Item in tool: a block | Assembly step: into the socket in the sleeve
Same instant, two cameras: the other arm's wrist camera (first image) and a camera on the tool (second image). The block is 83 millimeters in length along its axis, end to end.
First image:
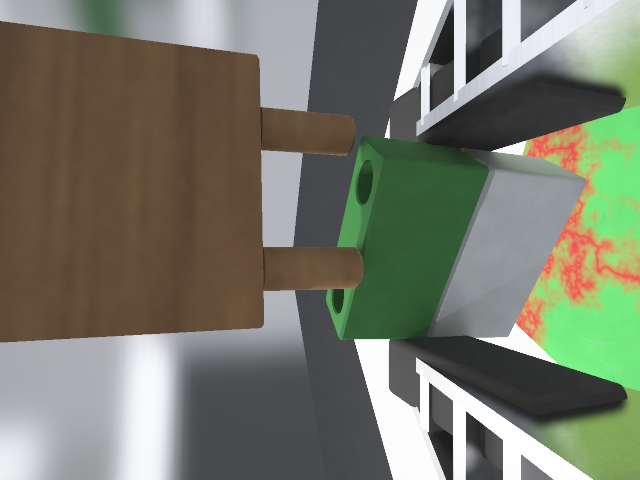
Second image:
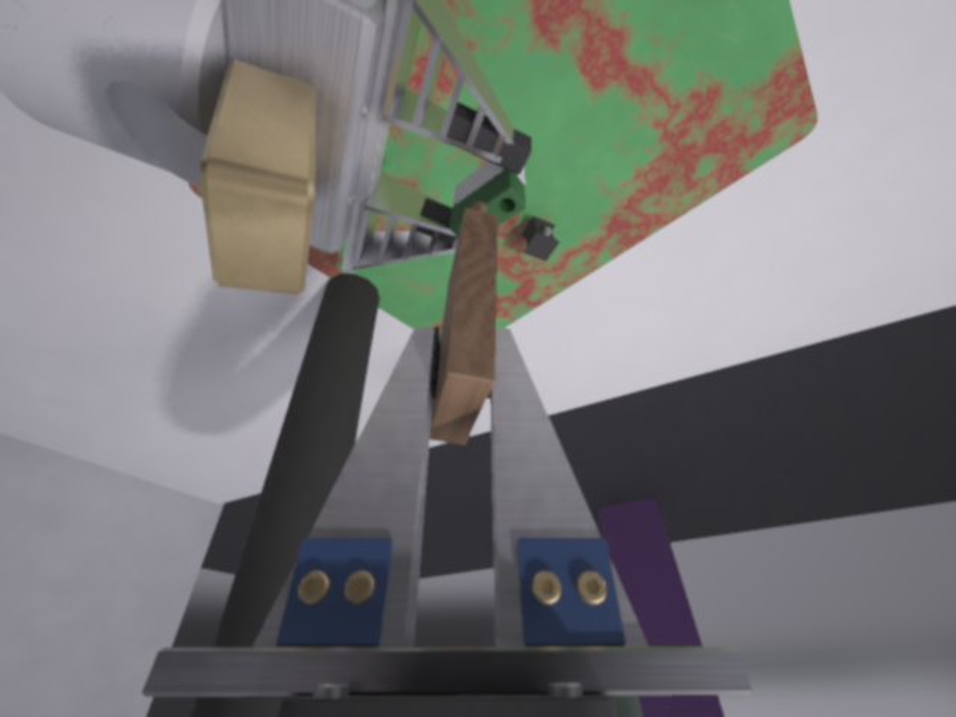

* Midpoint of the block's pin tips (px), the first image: [353, 200]
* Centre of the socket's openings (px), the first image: [349, 241]
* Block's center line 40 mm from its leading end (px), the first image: [21, 188]
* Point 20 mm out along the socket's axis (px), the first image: [209, 234]
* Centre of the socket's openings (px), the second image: [486, 219]
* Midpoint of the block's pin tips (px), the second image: [473, 229]
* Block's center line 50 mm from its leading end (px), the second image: [465, 322]
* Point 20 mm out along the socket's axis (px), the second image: [484, 253]
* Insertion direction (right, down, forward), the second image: [0.04, -0.80, 0.60]
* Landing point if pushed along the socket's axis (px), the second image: [473, 228]
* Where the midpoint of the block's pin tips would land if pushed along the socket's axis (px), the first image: [358, 200]
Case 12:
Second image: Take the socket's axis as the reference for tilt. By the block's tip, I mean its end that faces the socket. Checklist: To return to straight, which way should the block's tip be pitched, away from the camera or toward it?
The tip should be pitched 3° toward the camera.
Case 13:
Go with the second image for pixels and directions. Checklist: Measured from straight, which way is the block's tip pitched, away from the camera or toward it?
The tip is pitched 3° away from the camera.
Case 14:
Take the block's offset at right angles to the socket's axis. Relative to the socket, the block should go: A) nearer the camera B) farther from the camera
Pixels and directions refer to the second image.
A
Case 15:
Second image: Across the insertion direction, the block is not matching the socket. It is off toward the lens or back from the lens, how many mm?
Back from the lens, 4.5 mm.
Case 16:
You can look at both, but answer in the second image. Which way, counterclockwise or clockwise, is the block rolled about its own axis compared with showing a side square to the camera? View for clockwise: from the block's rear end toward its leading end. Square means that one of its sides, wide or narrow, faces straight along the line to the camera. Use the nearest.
Clockwise
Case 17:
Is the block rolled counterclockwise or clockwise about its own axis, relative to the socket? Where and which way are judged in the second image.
Counterclockwise
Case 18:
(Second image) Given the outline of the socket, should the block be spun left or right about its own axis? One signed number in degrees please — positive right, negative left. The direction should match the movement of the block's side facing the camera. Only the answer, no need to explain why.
39
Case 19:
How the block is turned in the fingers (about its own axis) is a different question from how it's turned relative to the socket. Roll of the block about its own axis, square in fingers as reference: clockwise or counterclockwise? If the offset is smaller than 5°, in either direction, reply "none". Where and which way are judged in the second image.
Clockwise
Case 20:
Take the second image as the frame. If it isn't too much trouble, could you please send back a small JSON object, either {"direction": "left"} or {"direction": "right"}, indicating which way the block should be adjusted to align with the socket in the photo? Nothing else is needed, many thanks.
{"direction": "right"}
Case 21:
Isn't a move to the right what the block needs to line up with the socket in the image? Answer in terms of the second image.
Yes
